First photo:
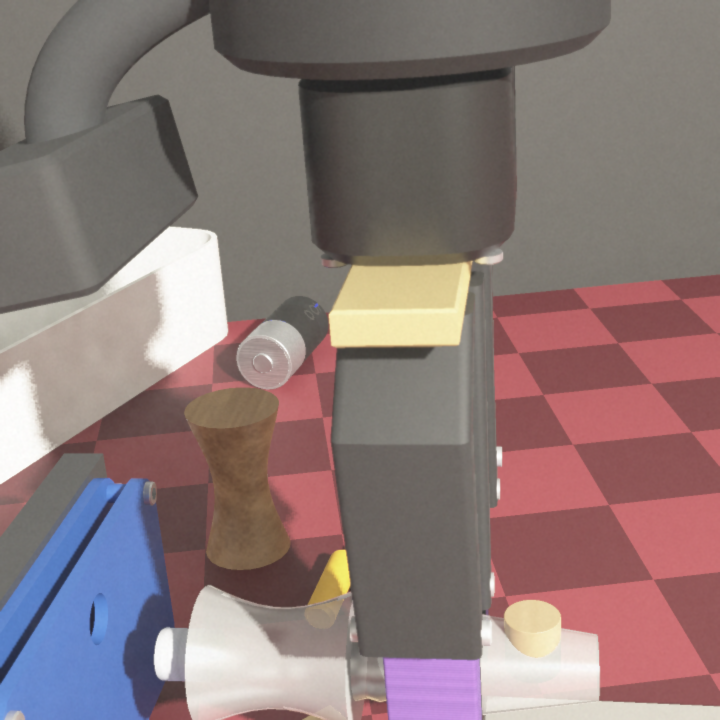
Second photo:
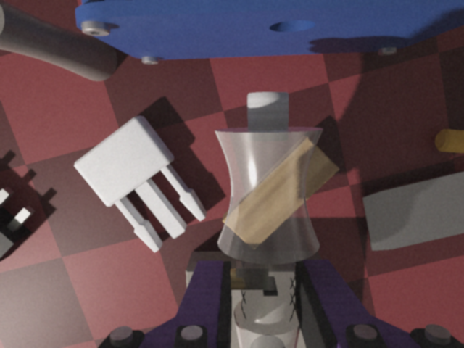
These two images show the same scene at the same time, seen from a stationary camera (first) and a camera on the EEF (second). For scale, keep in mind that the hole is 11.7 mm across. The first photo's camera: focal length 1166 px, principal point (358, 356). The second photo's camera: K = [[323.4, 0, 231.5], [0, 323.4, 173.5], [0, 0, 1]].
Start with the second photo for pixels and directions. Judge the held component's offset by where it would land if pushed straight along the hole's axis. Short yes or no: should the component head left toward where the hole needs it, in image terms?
No

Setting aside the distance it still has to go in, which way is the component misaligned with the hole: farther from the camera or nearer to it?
Farther
